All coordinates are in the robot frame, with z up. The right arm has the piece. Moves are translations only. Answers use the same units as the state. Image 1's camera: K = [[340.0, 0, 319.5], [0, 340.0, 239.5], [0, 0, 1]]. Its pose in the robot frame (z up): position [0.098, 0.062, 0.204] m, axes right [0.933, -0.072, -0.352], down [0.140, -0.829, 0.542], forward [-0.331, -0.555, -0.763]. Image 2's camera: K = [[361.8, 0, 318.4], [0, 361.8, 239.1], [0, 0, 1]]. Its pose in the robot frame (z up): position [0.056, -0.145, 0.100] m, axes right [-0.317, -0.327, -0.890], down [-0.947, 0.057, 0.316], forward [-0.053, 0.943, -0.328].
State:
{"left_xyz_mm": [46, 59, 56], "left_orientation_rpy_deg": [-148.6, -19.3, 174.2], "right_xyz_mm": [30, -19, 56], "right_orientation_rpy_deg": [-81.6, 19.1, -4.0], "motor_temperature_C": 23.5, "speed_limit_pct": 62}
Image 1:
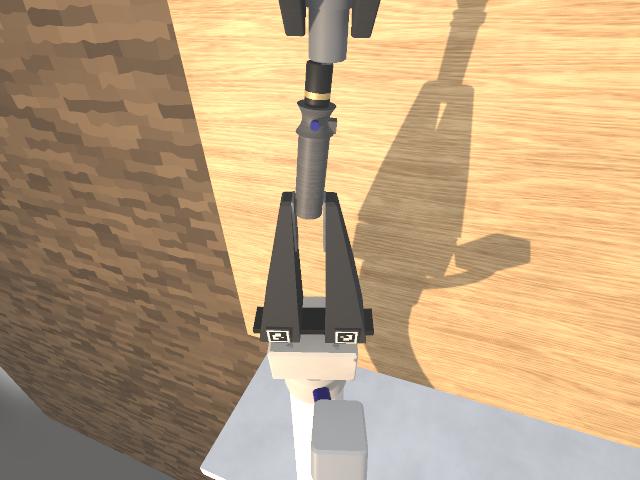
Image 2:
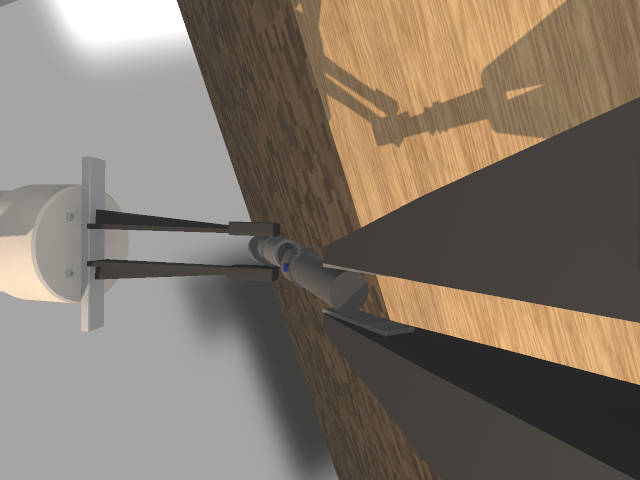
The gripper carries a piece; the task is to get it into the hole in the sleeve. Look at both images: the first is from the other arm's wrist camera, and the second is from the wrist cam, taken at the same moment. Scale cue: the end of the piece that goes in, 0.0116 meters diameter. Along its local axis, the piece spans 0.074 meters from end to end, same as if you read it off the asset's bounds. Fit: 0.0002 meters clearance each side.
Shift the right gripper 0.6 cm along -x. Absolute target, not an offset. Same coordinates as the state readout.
[24, -19, 56]
